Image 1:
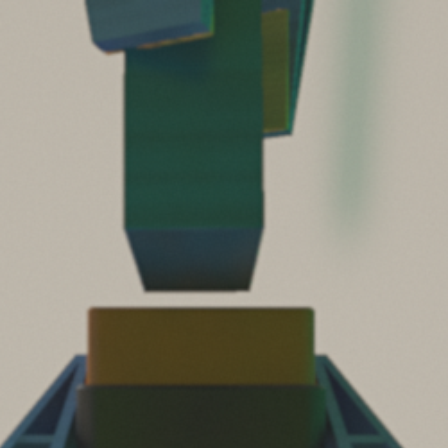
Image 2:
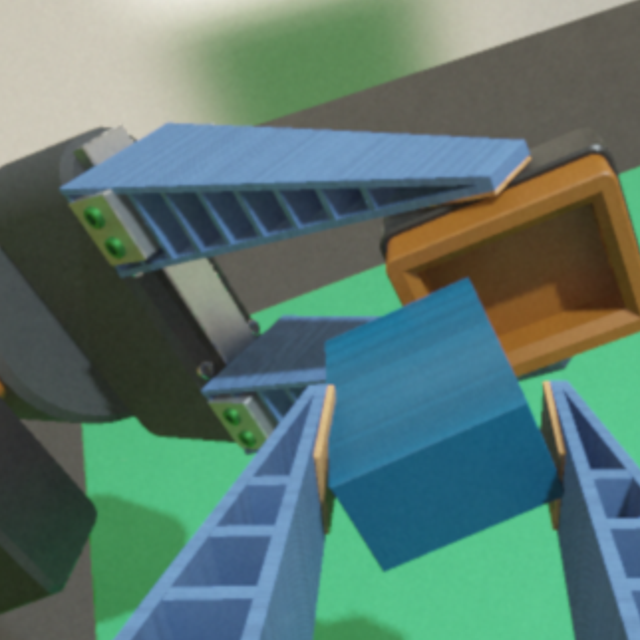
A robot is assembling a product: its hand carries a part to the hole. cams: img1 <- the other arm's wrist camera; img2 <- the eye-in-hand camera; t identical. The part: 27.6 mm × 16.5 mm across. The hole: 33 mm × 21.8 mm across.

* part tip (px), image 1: (195, 265)
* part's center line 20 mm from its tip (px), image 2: (428, 400)
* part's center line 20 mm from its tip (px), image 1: (194, 124)
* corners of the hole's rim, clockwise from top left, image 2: (417, 277), (594, 206), (628, 313), (463, 374)
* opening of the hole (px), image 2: (524, 295)
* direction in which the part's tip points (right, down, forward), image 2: [-0.14, -0.51, 0.85]
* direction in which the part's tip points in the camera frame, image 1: [0.01, 0.99, -0.10]
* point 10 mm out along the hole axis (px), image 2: (530, 320)
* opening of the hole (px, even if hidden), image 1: (201, 320)
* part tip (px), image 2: (414, 347)
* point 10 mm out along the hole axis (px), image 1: (201, 259)

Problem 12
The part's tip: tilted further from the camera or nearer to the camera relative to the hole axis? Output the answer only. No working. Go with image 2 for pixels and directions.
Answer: further

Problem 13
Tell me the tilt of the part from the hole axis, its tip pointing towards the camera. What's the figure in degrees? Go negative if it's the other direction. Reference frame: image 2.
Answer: -3

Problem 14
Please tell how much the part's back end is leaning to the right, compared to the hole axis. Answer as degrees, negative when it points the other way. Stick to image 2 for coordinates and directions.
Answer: 8

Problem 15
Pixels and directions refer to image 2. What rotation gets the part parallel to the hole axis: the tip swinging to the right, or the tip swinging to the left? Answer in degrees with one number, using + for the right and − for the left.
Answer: 8
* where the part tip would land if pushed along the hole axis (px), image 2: (415, 334)

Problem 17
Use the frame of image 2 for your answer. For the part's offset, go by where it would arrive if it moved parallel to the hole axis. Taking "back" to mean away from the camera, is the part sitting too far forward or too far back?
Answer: too far back

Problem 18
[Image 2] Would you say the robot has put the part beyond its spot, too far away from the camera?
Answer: Yes

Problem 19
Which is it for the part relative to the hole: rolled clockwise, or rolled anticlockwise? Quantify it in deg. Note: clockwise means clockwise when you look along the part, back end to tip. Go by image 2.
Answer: 0°
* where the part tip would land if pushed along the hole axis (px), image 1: (195, 305)

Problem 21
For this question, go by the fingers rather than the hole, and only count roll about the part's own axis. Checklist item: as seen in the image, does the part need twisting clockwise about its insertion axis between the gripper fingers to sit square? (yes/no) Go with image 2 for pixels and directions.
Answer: Yes

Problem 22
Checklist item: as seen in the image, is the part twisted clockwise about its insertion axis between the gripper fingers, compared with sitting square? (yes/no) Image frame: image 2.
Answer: No
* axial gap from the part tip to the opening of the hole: 5 mm

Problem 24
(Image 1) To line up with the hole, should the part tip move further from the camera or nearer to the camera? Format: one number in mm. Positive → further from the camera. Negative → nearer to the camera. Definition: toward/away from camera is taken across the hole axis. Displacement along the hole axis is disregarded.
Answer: 21

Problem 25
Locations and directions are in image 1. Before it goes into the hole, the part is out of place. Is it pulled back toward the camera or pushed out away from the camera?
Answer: Pulled back
